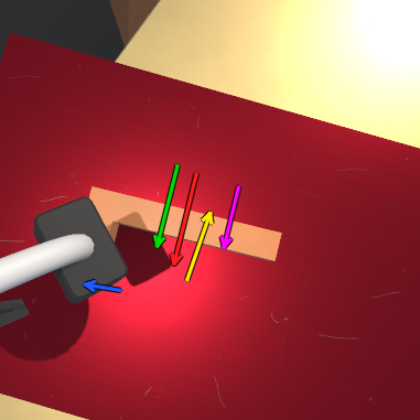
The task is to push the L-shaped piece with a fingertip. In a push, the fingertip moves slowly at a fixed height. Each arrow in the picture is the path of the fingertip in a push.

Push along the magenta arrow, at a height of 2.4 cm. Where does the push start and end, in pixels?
From (238, 187) to (224, 246)

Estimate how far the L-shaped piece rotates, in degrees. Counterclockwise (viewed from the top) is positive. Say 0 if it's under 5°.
-15
